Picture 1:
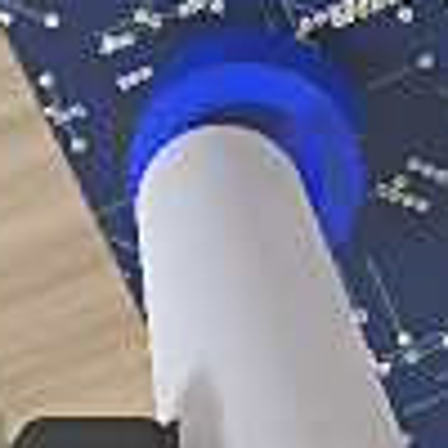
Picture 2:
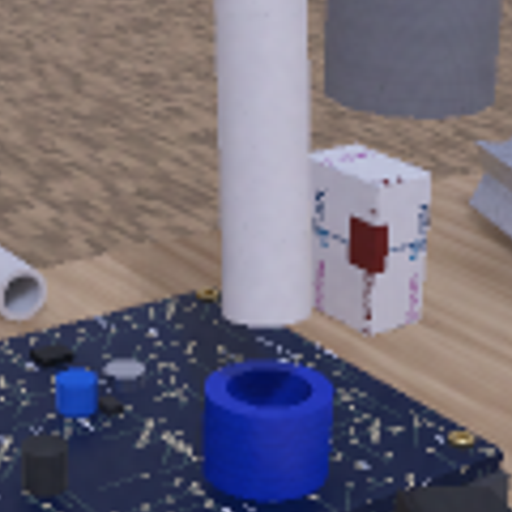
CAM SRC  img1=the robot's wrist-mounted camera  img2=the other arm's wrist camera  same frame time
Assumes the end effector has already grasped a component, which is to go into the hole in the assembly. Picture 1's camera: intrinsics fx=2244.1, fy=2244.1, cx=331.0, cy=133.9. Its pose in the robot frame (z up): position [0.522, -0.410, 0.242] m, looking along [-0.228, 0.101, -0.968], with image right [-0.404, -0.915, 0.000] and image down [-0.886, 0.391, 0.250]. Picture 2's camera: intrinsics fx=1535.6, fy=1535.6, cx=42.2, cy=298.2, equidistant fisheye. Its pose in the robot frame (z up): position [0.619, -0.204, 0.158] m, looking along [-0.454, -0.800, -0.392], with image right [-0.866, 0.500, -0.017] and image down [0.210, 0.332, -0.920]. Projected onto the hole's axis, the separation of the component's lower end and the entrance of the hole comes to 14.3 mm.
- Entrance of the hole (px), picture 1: (244, 177)
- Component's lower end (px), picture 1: (220, 206)
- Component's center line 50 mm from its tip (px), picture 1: (270, 409)
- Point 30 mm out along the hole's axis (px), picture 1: (230, 280)
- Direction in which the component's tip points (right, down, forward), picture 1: [-0.11, -0.22, 0.97]
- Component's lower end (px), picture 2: (266, 312)
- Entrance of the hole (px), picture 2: (269, 388)
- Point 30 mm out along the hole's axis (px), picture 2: (277, 216)
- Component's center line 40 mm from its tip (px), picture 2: (262, 64)
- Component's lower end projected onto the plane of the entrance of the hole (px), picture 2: (263, 392)
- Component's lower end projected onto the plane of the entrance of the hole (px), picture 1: (228, 162)
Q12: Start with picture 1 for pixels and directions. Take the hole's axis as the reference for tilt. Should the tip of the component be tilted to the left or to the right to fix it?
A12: The tip should be tilted to the right.
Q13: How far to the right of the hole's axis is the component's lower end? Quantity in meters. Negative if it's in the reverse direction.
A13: -0.0017
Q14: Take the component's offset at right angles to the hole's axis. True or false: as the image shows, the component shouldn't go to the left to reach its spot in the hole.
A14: True
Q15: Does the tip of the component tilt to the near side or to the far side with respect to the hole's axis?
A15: Far side
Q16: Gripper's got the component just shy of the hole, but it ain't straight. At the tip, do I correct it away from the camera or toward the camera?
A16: Toward
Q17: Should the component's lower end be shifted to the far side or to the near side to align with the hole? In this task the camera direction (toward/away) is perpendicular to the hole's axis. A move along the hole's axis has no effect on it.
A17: Far side
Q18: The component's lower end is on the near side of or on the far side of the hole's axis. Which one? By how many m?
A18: Near side, 0.0012 m
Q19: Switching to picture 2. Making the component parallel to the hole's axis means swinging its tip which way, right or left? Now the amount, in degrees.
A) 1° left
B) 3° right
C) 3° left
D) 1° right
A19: C
